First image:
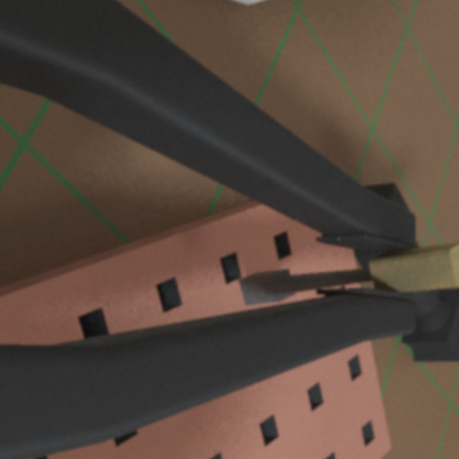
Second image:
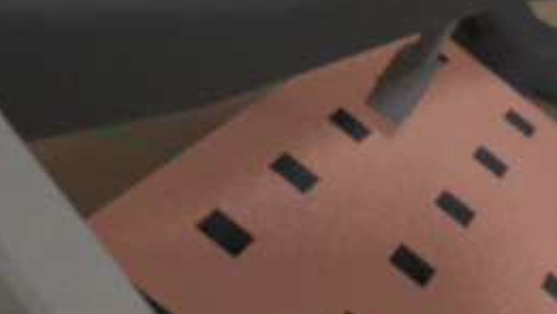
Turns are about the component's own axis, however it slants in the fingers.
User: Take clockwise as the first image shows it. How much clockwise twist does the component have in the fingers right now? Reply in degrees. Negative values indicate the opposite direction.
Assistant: -19
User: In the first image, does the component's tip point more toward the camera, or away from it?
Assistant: away
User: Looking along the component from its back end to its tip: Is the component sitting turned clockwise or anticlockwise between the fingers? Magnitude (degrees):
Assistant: anticlockwise, 19 deg
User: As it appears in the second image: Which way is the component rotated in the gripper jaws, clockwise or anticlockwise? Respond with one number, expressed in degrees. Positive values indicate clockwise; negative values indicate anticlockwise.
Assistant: -19
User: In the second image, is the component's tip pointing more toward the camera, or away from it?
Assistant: away
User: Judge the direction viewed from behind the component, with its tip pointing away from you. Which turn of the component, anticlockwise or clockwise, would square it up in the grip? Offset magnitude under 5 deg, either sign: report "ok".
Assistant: clockwise
